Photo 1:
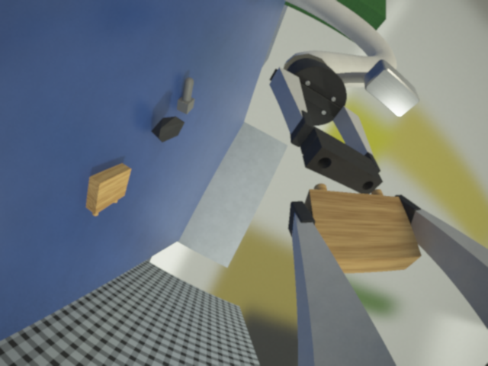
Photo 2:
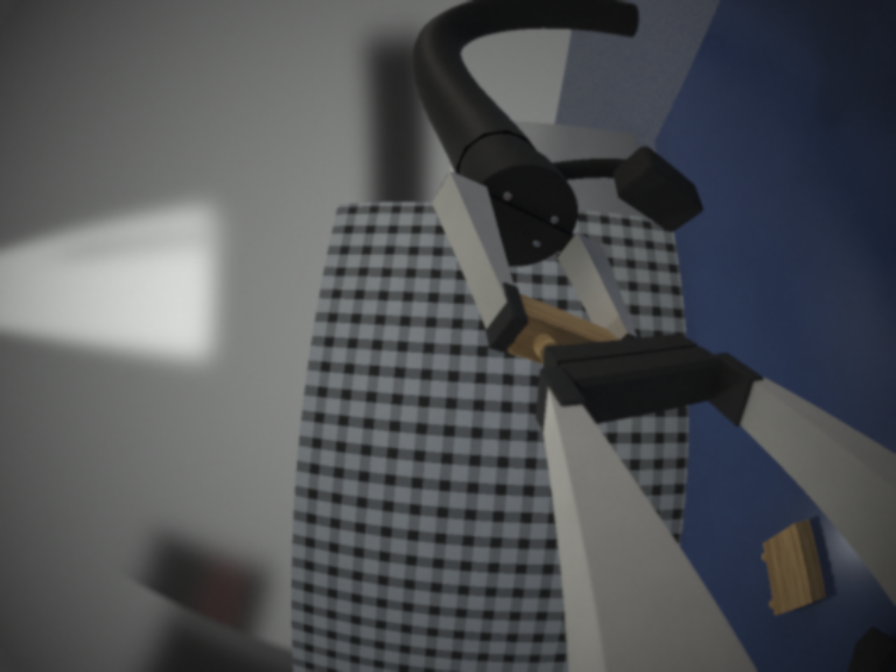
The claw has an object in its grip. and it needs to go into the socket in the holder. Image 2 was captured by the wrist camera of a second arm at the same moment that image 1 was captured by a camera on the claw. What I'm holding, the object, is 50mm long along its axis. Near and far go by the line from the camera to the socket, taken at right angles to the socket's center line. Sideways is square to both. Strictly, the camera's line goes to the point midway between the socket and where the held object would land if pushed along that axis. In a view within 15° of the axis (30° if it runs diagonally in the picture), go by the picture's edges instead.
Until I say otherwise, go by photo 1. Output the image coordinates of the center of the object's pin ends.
(349, 190)
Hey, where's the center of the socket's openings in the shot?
(348, 175)
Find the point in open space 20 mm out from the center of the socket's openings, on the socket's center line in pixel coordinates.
(358, 200)
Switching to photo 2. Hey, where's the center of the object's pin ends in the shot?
(595, 369)
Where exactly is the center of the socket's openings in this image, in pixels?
(615, 361)
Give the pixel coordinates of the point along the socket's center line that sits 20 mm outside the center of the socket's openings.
(590, 340)
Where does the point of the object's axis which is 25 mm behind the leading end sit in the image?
(570, 343)
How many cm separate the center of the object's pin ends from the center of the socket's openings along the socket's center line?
0.6 cm
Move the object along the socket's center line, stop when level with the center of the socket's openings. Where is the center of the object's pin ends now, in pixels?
(603, 377)
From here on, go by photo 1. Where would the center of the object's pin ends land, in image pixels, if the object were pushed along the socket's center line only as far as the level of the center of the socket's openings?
(347, 183)
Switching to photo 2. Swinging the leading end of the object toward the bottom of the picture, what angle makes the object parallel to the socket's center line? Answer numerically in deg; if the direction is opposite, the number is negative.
-2
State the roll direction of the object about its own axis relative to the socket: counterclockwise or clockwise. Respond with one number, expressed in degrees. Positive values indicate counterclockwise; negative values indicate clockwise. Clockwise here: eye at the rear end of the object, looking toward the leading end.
23
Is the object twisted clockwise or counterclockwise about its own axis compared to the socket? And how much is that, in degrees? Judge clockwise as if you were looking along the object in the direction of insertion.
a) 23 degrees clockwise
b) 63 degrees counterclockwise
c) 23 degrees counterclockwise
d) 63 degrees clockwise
c
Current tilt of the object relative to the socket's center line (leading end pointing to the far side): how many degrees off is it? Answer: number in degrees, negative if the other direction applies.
-3
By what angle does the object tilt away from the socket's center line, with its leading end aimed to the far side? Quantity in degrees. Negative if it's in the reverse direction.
-3
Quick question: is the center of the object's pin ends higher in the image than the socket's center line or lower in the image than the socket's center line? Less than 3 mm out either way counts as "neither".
lower
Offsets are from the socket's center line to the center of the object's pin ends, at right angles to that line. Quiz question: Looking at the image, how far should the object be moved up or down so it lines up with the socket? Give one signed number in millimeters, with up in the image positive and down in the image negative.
+7 mm
